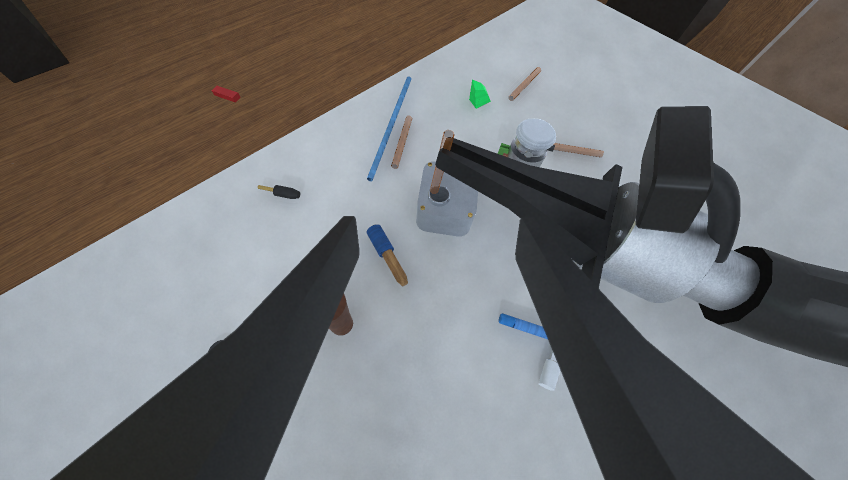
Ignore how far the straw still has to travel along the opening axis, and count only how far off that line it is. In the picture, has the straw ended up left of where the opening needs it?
Yes
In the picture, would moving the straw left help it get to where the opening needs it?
No
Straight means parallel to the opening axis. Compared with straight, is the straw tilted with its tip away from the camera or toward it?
It's tilted with its tip away from the camera.
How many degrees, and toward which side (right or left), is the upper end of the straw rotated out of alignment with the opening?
3° to the right
